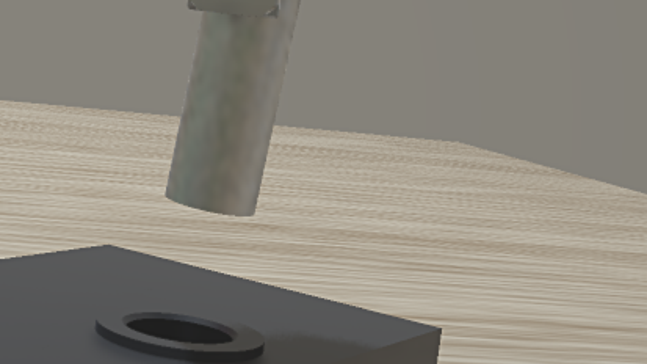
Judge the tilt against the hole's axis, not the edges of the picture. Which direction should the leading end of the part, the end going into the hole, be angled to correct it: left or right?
right
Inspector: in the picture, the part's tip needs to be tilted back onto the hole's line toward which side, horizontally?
Right
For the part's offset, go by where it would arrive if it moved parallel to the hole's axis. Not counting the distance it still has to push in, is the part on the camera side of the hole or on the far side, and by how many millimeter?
On the far side, 3.6 mm.
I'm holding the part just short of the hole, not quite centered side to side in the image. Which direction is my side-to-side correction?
Leftward.
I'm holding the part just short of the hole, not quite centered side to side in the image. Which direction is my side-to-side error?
Rightward.
